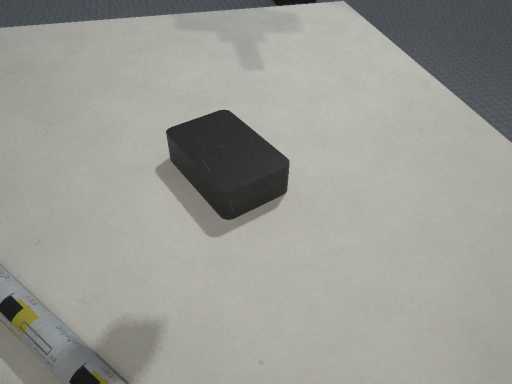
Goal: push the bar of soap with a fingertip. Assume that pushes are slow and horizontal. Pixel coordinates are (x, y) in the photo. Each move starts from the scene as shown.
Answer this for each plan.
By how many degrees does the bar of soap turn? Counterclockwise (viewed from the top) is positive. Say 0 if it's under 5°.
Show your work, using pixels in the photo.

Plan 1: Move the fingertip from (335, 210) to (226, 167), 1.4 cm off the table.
Center of mass: (226, 159)
Looking along the push, its line passes 0.9 cm left of the center of mass.
Pushing on the left turns it clockwise.
Answer: -14

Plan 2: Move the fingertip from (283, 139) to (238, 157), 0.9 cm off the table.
Center of mass: (226, 159)
The line of the push goes through the center of mass.
That leaves almost no lever to turn it.
Answer: 0

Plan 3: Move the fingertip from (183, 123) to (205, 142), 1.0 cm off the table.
Center of mass: (226, 159)
Looking along the push, its line passes 0.1 cm left of the center of mass.
That leaves almost no lever to turn it.
Answer: 0

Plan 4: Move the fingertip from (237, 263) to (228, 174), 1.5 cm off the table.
Center of mass: (226, 159)
Looking along the push, its line passes 0.1 cm right of the center of mass.
That leaves almost no lever to turn it.
Answer: 0

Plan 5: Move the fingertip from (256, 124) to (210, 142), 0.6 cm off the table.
Center of mass: (226, 159)
Looking along the push, its line passes 3.0 cm right of the center of mass.
Pushing on the right turns it counterclockwise.
Answer: 28
